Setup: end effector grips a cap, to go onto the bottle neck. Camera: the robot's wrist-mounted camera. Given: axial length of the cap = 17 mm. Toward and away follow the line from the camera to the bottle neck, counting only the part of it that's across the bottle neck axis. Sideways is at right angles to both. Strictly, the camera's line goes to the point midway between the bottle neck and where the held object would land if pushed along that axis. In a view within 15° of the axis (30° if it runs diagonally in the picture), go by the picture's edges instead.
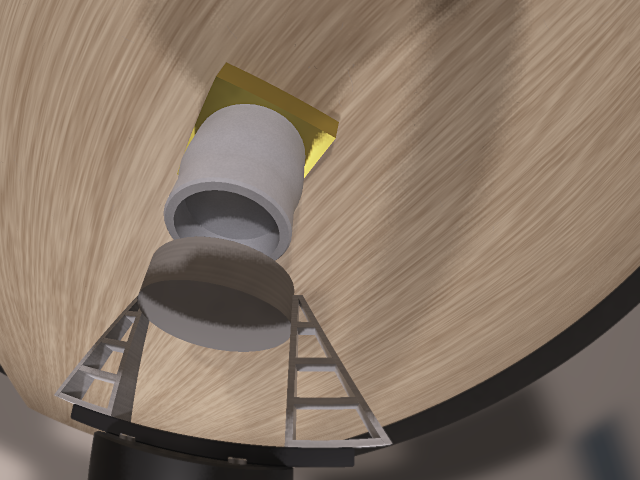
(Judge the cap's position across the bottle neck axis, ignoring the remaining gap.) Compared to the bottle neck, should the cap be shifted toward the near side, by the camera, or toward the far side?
Toward the near side, 10.8 mm.
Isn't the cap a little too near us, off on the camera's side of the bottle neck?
No
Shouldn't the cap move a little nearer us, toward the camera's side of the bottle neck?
Yes
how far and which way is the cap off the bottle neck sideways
3.2 mm right
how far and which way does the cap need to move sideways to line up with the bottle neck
3.2 mm left
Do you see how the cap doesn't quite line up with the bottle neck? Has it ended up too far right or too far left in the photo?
It's ended up too far right.
